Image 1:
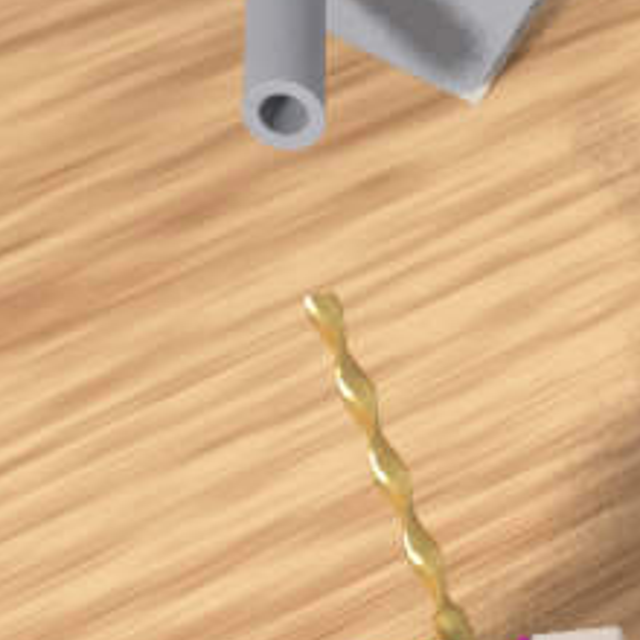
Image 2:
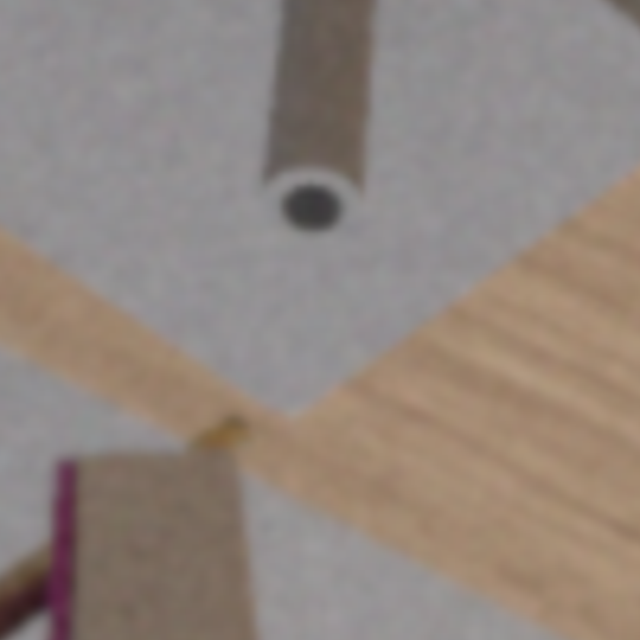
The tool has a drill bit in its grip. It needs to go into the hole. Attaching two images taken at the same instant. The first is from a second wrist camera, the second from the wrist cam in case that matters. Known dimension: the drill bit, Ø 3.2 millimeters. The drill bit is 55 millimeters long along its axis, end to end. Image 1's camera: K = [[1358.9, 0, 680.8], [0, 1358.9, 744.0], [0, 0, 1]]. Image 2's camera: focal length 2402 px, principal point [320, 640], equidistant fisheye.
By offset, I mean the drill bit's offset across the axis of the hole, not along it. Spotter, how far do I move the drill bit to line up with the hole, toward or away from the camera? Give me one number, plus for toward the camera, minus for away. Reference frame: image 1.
-0.9 mm
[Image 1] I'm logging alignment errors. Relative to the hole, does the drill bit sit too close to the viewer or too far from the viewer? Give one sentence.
It sits too close to the viewer.
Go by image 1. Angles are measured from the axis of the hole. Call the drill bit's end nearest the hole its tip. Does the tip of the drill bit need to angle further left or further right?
Further right
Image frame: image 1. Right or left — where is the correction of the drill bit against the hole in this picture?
Left
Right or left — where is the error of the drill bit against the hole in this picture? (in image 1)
Right
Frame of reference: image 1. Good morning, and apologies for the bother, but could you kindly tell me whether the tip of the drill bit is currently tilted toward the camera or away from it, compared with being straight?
Toward
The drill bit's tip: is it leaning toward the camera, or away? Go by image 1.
toward
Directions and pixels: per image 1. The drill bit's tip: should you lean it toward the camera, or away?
away
